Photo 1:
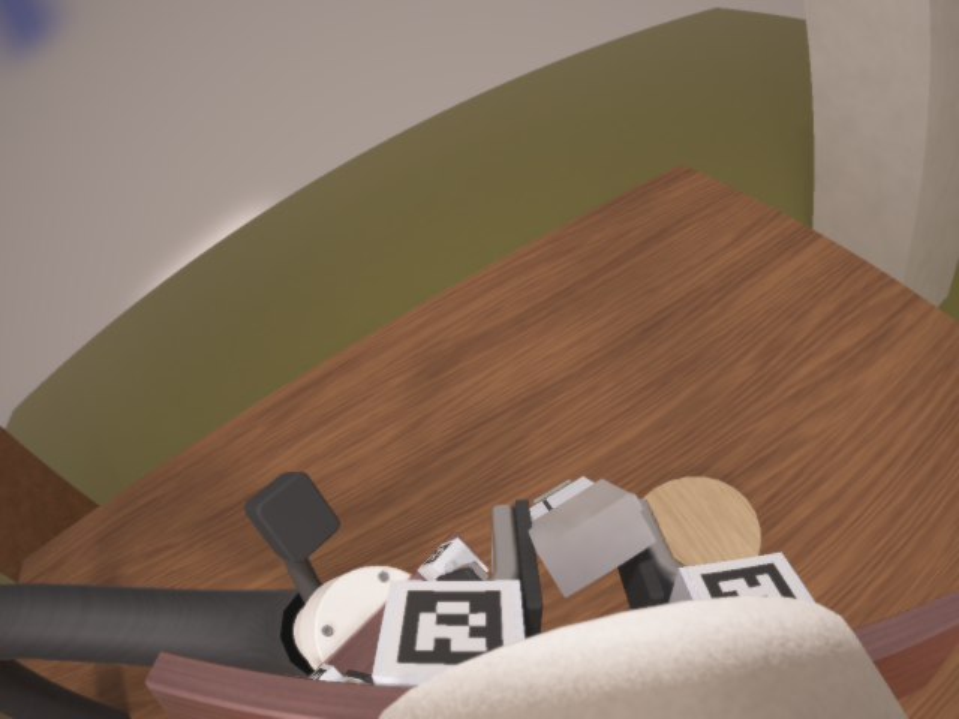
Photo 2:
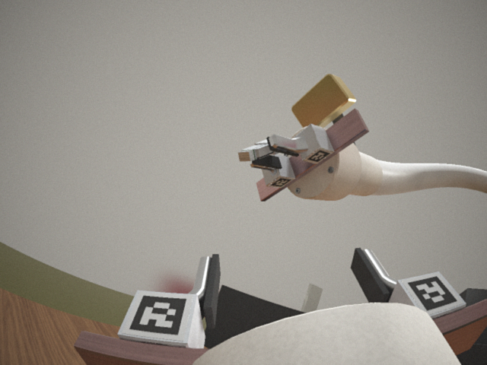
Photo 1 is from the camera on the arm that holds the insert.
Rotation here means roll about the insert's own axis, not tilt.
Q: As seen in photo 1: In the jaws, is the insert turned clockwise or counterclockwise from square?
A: counterclockwise
